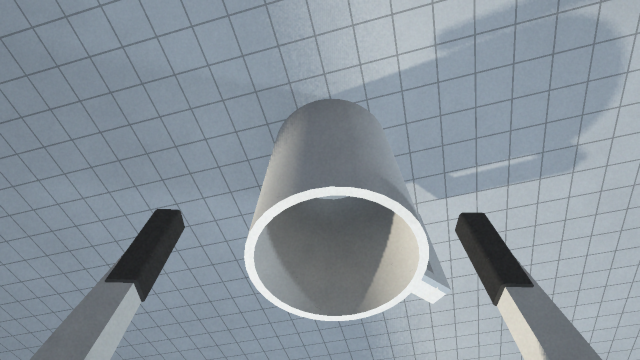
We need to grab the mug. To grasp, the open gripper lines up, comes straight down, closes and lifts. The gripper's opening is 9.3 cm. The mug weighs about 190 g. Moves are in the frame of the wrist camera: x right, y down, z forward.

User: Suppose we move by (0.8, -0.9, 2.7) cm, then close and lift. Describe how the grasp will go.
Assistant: It's held firmly, and lifts cleanly.

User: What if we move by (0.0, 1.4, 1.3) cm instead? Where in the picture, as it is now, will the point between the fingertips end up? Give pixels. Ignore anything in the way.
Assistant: (319, 252)

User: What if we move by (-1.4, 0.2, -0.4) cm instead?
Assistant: (277, 227)

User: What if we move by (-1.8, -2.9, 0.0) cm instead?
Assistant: (268, 134)

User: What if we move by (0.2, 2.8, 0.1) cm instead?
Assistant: (324, 300)
